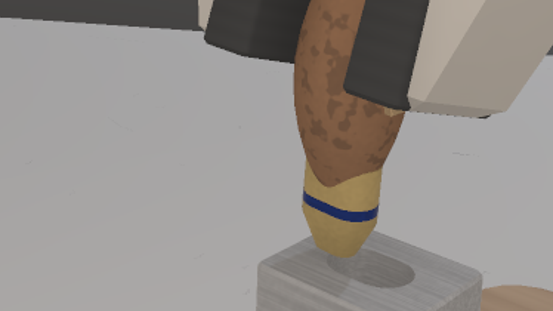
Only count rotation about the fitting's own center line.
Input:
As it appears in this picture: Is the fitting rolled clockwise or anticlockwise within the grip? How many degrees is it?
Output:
0°
